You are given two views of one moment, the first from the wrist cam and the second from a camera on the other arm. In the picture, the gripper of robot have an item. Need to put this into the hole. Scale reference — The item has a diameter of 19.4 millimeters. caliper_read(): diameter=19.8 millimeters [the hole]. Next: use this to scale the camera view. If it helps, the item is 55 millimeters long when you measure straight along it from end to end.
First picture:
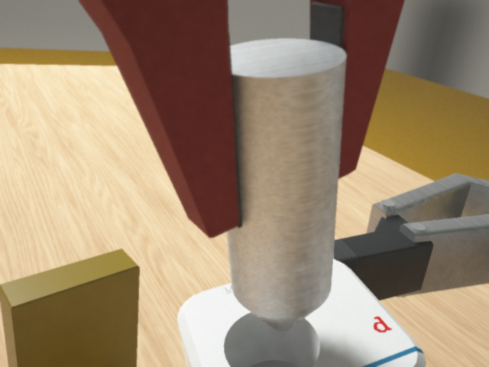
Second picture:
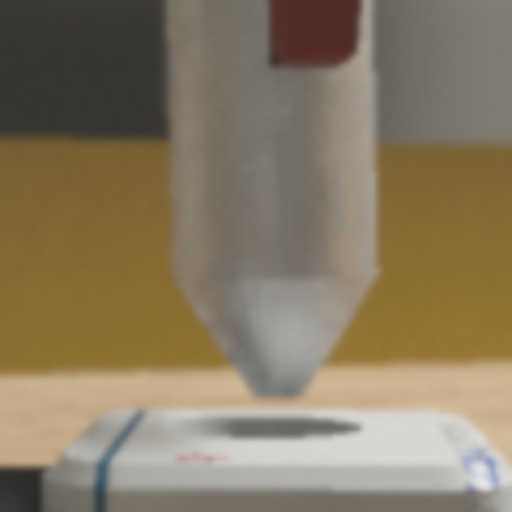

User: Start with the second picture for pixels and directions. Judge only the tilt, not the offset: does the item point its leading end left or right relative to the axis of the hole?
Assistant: Right

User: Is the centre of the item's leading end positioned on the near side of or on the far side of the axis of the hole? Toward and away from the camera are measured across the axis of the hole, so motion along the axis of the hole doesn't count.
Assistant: Near side

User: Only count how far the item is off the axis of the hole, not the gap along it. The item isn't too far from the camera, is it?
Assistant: No, it isn't.

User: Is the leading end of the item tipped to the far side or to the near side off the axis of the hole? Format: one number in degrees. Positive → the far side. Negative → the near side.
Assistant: 0

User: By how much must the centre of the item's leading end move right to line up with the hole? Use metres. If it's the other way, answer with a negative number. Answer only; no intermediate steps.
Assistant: -0.0015
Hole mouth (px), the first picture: (271, 343)
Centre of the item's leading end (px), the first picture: (281, 321)
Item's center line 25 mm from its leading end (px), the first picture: (280, 225)
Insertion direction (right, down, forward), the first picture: [0.07, 0.87, 0.49]
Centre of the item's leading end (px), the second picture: (278, 396)
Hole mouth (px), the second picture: (262, 426)
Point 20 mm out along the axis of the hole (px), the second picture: (265, 222)
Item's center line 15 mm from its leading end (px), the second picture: (275, 240)
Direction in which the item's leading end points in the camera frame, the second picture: [0.02, 1.00, 0.04]
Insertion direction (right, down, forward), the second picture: [-0.02, 1.00, 0.04]
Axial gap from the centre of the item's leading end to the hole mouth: 0.0033 m
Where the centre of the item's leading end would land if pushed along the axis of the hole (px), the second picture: (278, 430)
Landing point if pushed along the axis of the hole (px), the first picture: (281, 333)
